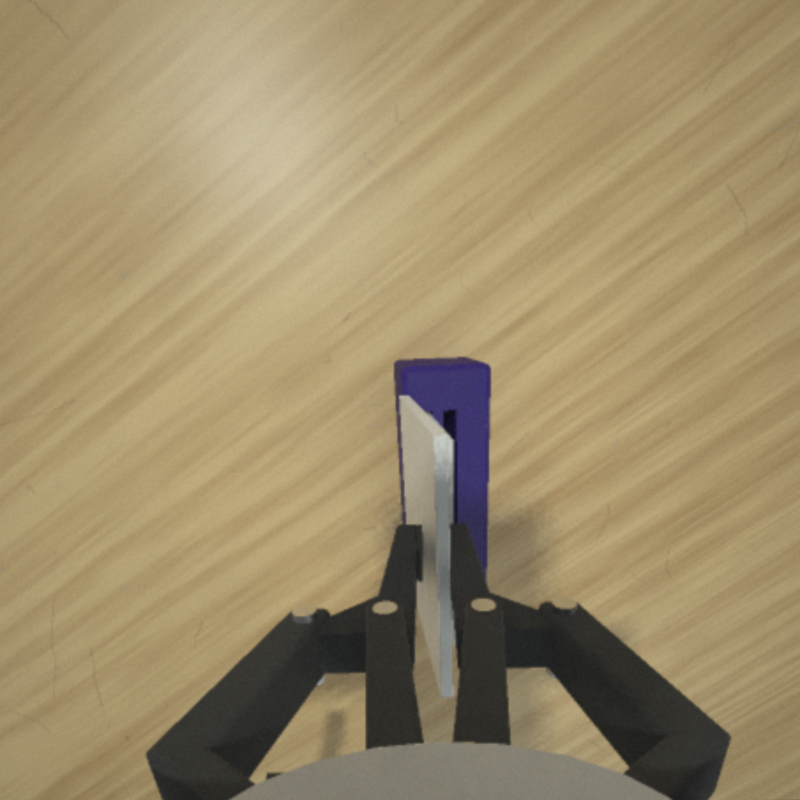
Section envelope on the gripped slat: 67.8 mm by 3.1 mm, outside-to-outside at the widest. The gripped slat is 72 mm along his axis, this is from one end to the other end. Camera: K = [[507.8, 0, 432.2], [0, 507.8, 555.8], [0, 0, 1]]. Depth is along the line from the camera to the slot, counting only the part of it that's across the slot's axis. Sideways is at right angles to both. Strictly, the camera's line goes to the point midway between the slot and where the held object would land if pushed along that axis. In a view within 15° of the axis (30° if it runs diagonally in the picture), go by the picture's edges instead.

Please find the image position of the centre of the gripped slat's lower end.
[408, 493]

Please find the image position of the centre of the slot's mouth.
[451, 503]

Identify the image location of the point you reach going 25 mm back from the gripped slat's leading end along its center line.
[418, 516]

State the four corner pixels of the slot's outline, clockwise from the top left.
[443, 410], [456, 409], [457, 583], [446, 584]

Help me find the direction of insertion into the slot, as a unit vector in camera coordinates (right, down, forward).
[-0.15, -0.42, 0.90]

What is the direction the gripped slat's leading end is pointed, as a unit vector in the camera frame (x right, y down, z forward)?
[-0.16, -0.40, 0.90]

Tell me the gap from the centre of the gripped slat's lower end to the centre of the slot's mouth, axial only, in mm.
5

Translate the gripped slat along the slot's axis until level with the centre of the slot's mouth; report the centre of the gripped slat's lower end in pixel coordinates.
[407, 488]

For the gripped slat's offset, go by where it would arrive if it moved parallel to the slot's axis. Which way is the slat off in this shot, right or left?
It's off to the left.

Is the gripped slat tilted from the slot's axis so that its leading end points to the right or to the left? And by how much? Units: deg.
0.9 deg left

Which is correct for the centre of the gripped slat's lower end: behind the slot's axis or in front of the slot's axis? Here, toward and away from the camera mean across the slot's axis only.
In front
